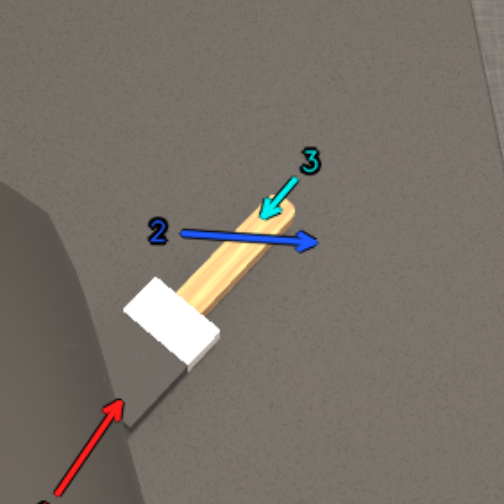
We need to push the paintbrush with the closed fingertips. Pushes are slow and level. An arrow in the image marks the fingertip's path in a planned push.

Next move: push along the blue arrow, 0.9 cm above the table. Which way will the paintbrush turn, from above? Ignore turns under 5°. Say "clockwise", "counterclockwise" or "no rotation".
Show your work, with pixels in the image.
The push goes from (183, 233) to (313, 242).
In the image, it goes mostly right.
The center of mass is at (178, 317).
The push's line passes above the center of mass.
Pushing right, above the center of mass, turns it clockwise.
Answer: clockwise
